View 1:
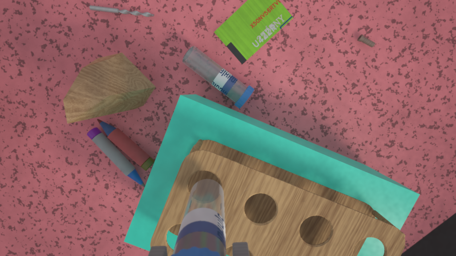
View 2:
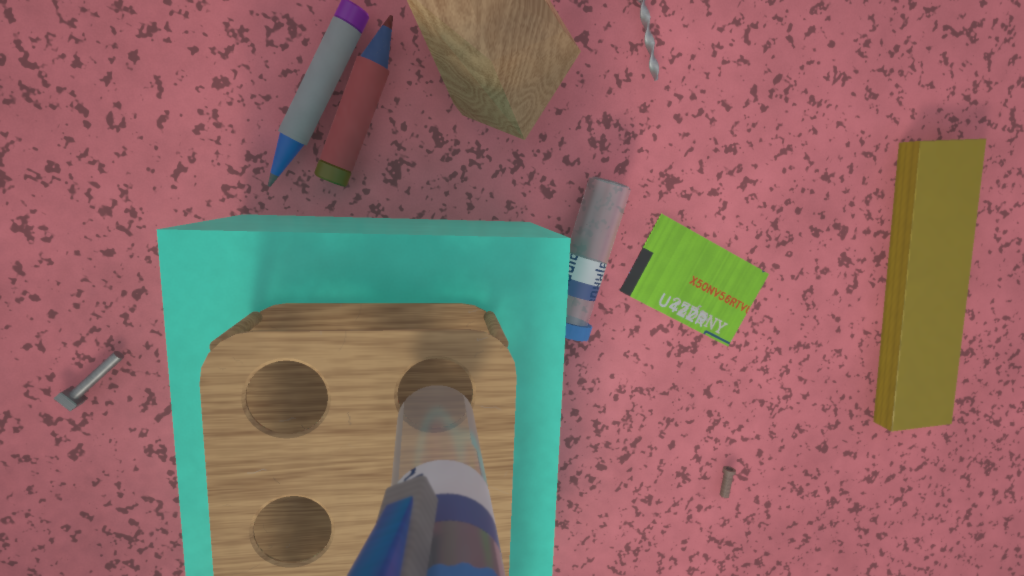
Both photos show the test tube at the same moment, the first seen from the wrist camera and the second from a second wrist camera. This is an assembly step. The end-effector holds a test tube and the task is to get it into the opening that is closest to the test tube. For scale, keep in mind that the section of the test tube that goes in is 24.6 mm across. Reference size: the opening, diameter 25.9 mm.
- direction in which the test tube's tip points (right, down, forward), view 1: [-0.04, -0.14, 0.99]
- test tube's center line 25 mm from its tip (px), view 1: (205, 210)
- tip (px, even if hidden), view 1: (207, 194)
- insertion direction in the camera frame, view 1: [0.00, -0.14, 0.99]
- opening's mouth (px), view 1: (203, 186)
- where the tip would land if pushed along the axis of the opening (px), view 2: (435, 405)
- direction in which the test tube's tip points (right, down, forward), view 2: [-0.17, -0.23, 0.96]
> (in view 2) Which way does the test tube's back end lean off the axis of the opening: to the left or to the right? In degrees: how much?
1° right
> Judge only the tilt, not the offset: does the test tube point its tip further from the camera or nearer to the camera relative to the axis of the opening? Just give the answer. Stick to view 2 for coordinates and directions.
nearer
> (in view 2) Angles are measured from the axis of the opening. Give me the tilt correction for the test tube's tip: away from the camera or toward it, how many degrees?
Away from the camera, 3°
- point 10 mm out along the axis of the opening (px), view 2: (435, 406)
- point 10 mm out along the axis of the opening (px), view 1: (202, 191)
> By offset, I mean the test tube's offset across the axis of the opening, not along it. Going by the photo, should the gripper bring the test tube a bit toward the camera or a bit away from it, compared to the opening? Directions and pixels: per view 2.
A bit toward the camera, 4.0 mm.
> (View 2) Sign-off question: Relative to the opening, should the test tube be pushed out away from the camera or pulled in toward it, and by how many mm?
In toward the camera, 4.0 mm
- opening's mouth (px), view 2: (435, 394)
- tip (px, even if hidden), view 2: (435, 419)
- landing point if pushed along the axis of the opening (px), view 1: (208, 188)
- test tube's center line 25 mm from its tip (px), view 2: (438, 460)
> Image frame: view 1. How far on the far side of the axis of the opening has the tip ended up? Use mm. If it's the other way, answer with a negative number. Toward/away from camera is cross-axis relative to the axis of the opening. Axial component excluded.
+0.5
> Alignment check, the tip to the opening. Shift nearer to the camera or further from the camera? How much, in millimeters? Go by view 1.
0.5 mm nearer
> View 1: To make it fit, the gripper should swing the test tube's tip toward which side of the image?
Right
